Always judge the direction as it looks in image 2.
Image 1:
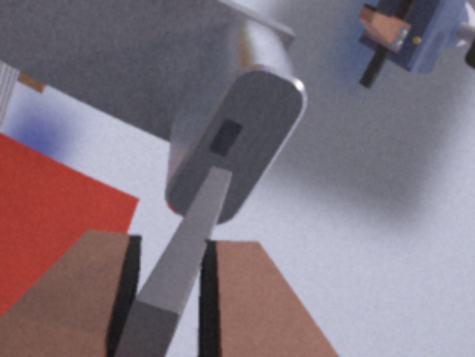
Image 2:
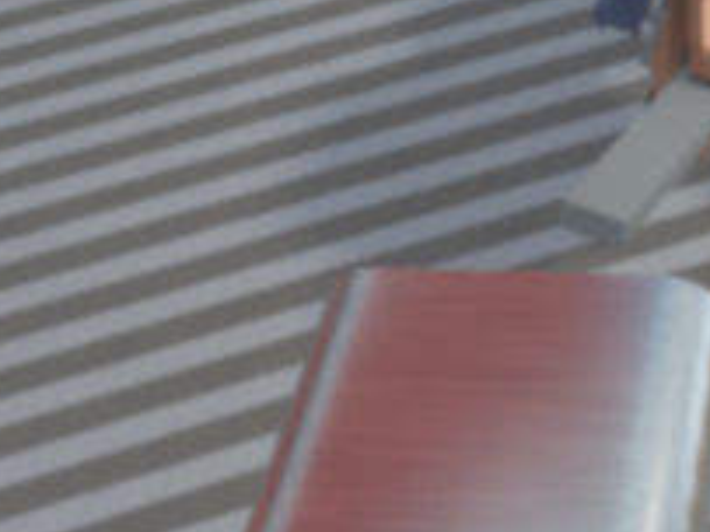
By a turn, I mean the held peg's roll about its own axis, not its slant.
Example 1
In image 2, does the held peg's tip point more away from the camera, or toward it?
Toward
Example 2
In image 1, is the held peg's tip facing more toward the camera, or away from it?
Away
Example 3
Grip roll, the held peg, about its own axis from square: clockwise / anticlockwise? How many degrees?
11° anticlockwise
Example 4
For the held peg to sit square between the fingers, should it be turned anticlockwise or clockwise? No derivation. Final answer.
Clockwise
